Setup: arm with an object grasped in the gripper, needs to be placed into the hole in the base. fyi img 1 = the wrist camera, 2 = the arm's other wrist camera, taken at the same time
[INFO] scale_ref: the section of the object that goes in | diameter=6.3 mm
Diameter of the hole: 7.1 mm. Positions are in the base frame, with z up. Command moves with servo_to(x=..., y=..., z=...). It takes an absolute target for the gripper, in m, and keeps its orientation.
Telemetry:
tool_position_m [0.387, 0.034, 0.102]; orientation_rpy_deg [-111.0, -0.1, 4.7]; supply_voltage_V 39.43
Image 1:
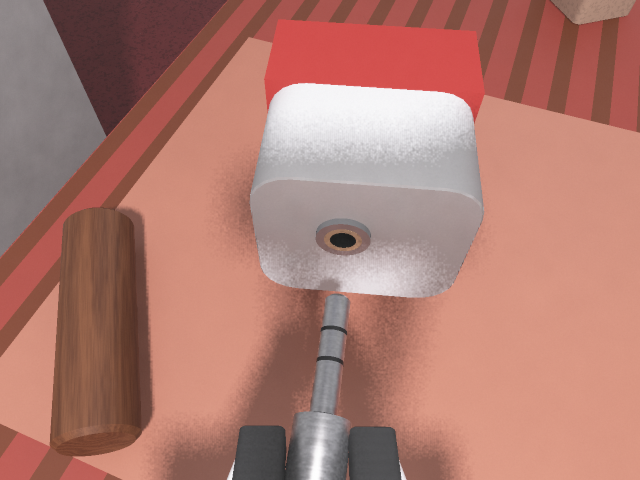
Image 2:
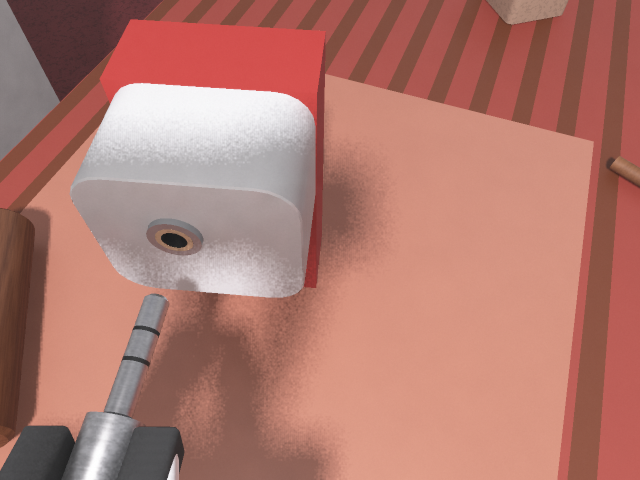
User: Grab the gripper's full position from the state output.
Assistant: [0.387, 0.034, 0.102]

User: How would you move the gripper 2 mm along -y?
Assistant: servo_to(x=0.387, y=0.032, z=0.102)
